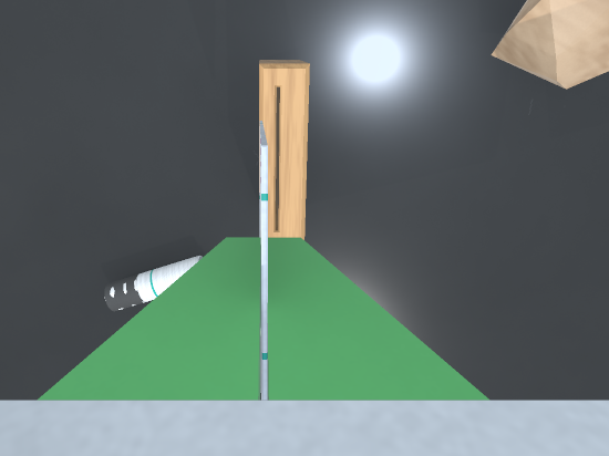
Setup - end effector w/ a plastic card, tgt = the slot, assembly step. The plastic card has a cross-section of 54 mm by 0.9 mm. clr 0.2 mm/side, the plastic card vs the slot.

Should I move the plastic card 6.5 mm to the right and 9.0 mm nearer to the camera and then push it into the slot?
Not yet. Tilt the plastic card's back end 7 degrees further from the camera, pivoting on its tip. Then make that move, and push it straight in.

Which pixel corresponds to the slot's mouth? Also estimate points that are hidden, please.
[277, 162]

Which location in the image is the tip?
[261, 200]

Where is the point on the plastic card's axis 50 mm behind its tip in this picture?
[262, 248]

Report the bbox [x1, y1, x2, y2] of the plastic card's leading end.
[259, 124, 262, 271]

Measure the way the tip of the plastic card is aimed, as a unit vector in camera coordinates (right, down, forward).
[-0.01, -0.17, 0.99]

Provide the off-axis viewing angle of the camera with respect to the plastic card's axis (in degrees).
13 degrees

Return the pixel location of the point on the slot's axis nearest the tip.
[278, 173]

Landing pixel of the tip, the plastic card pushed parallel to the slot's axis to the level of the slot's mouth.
[261, 186]
